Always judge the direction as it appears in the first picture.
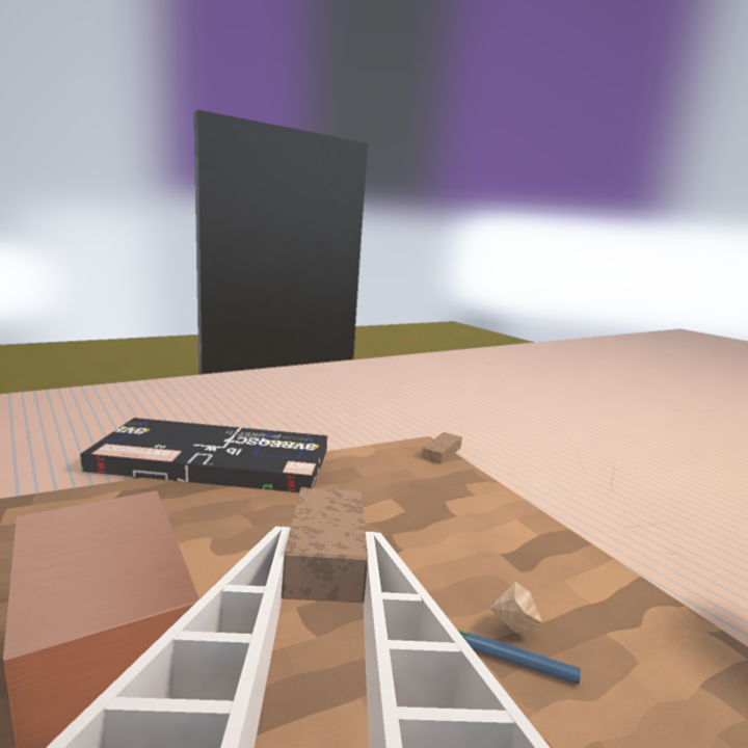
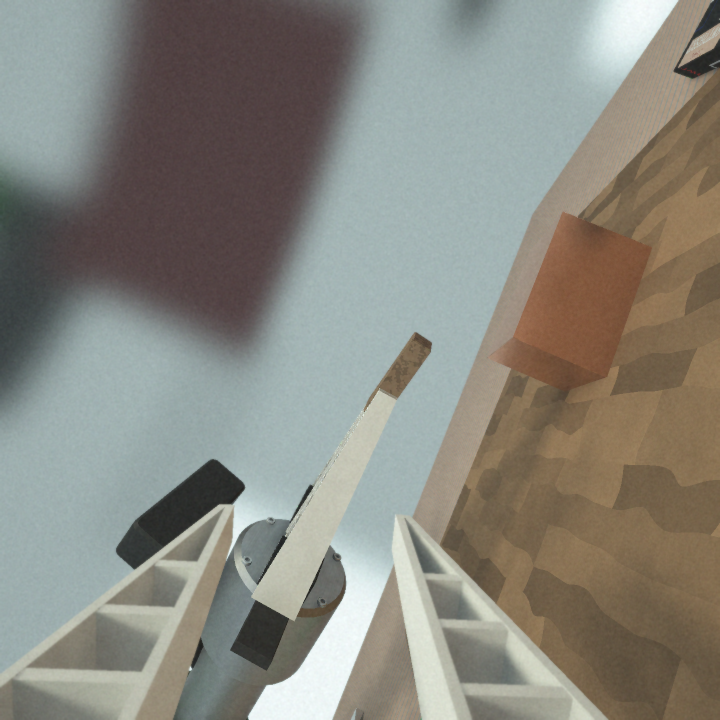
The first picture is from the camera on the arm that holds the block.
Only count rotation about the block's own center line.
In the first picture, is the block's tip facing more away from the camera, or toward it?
Away
